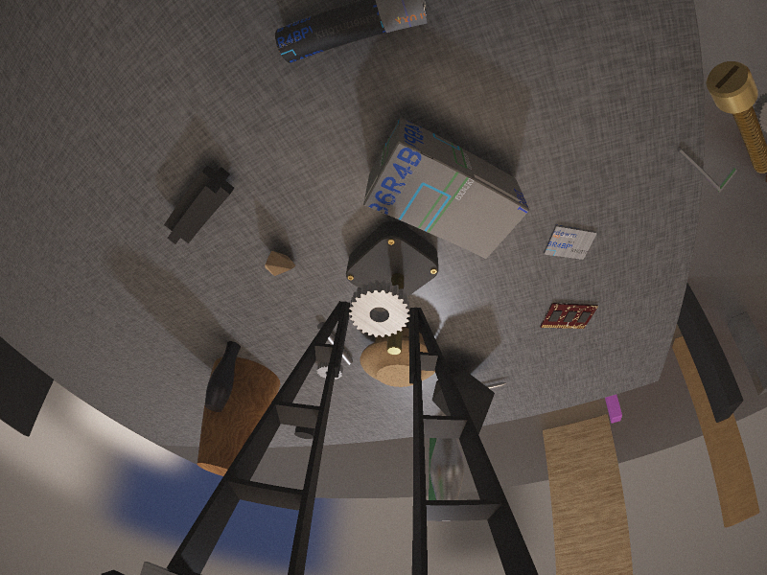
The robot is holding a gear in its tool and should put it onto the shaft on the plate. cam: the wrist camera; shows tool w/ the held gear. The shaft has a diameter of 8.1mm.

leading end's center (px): (380, 304)
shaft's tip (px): (394, 351)
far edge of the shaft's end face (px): (393, 354)
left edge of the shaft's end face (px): (387, 350)
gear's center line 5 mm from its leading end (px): (379, 311)
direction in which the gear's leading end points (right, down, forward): [0.04, -0.58, 0.81]
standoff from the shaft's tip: 5.0 mm
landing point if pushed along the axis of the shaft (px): (381, 295)
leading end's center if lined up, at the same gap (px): (393, 358)

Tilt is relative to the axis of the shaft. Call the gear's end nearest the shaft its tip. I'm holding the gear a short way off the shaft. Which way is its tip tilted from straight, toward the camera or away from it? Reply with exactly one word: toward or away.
away

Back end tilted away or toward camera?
toward

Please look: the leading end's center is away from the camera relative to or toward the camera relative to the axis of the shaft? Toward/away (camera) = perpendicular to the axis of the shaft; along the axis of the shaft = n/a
toward
